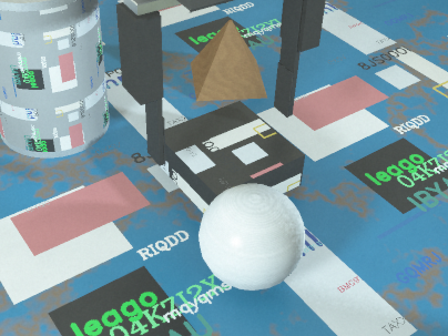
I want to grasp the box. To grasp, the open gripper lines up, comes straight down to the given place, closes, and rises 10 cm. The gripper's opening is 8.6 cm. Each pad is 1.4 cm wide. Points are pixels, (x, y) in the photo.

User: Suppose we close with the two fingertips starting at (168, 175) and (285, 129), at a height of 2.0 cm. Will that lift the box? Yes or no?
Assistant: Yes
